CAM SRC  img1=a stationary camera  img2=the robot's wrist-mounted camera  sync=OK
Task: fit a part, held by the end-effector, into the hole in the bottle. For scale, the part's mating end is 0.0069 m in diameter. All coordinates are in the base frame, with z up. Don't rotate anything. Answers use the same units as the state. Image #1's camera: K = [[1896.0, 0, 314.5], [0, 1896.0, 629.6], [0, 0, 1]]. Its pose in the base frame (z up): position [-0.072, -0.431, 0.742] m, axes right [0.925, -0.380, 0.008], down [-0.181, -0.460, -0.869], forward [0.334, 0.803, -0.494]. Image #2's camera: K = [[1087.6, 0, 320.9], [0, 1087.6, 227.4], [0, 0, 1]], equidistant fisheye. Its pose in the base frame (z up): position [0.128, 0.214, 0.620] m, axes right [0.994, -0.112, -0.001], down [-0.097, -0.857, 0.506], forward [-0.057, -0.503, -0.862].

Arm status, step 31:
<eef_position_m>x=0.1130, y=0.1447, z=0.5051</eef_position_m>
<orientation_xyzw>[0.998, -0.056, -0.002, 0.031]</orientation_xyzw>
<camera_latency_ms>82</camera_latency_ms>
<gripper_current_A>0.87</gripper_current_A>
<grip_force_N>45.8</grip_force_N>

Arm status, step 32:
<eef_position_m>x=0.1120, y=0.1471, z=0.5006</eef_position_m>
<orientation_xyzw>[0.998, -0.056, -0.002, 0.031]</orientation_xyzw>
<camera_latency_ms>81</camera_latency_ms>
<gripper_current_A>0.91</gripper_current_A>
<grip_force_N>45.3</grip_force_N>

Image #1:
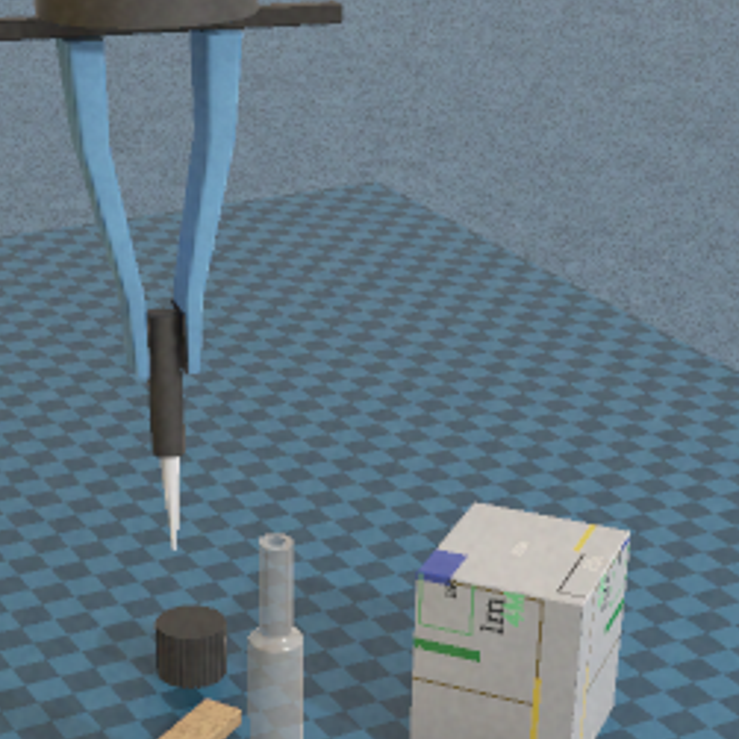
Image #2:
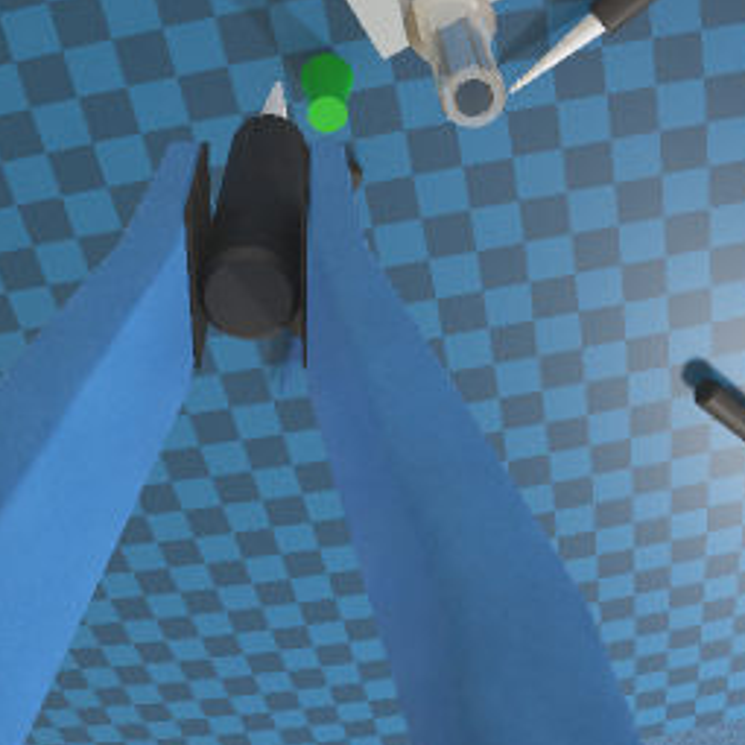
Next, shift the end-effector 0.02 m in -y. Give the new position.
x=0.1120, y=0.1271, z=0.5006
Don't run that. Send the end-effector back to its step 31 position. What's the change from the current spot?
x=0.0010, y=-0.0024, z=0.0045
